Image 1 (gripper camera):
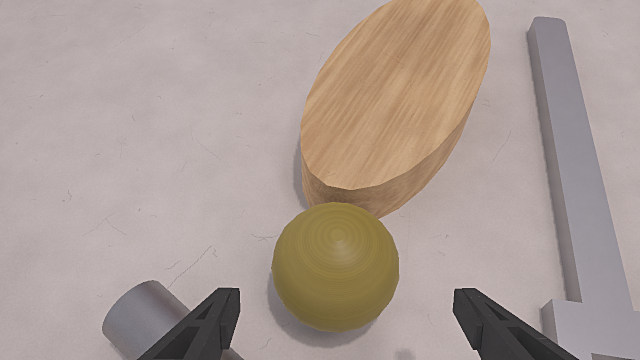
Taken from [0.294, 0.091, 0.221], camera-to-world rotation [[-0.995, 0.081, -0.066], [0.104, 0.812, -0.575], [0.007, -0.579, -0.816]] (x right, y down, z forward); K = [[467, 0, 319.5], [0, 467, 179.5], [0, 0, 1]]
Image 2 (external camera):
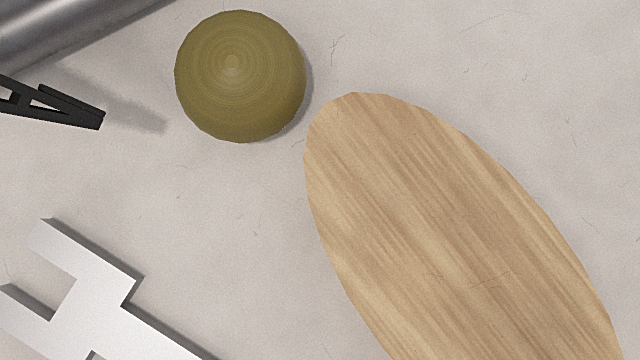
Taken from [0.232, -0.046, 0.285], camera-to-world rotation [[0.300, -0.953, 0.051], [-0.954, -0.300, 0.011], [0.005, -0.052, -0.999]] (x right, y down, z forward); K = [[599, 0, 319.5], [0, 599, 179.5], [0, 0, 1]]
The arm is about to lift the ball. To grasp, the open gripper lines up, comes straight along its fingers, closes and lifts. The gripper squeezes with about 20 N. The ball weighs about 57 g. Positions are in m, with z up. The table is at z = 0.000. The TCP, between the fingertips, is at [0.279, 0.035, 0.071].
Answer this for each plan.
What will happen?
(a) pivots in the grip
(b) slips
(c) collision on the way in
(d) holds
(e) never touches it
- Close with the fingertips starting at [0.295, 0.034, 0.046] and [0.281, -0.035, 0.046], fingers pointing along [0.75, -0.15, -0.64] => b
